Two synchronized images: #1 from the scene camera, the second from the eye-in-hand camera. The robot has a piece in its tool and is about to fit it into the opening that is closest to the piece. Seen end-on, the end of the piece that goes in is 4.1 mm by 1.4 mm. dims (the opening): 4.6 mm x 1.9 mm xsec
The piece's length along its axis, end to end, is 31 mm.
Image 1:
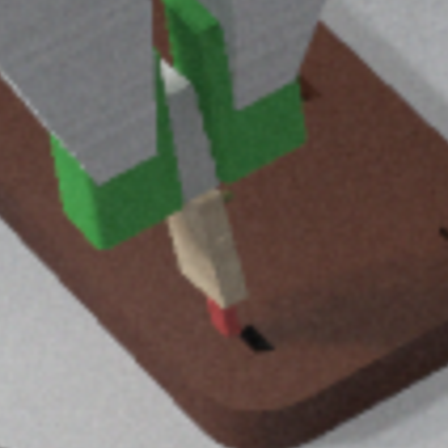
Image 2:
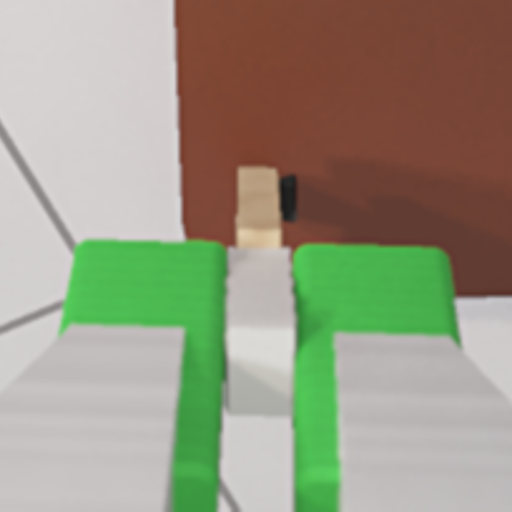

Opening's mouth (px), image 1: (254, 340)
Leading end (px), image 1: (226, 328)
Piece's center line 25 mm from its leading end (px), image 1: (173, 127)
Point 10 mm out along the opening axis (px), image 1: (247, 272)
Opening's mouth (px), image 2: (284, 199)
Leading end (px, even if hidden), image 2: (255, 198)
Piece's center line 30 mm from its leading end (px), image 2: (260, 367)
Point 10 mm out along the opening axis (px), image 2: (289, 273)
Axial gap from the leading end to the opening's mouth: 2 mm
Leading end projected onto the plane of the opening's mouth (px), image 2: (255, 184)
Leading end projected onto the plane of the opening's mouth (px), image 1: (228, 342)
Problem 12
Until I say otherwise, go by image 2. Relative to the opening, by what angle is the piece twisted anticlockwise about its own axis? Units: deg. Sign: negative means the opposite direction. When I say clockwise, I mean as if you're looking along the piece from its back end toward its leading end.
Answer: -2
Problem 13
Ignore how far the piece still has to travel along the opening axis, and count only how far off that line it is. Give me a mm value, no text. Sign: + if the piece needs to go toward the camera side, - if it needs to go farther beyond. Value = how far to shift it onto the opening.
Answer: -2
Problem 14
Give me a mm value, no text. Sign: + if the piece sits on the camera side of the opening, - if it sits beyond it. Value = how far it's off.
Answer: 2
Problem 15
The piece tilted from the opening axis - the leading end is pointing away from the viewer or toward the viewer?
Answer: Away
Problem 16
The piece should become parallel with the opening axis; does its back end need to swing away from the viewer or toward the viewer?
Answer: Away
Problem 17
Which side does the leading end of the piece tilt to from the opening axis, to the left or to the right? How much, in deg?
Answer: 0°
